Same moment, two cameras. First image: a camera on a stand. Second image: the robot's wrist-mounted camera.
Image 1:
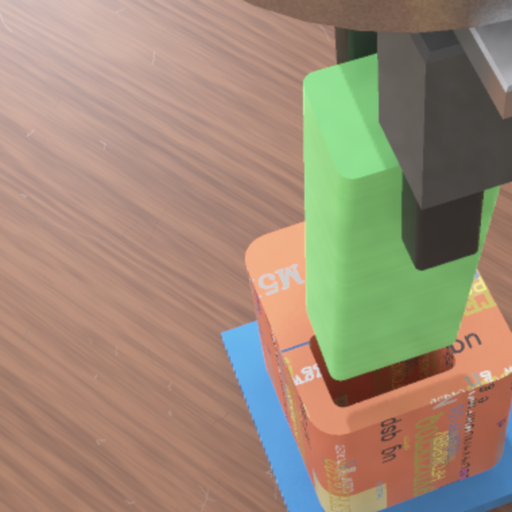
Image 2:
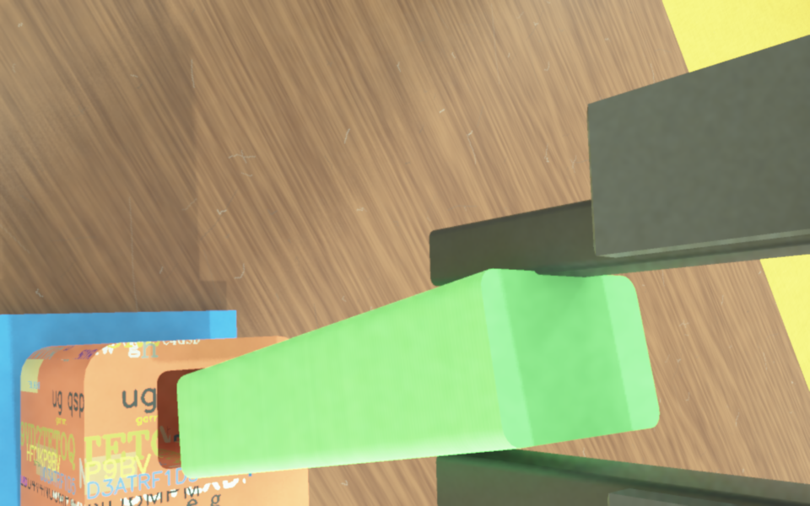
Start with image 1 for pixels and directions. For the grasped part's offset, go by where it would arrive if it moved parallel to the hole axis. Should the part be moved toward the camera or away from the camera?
toward the camera
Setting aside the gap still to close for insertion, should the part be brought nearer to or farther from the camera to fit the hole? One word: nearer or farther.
nearer
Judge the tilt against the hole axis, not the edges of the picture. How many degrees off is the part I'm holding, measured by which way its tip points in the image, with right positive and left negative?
-3°
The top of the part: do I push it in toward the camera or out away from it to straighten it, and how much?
Out away from the camera, 8 degrees
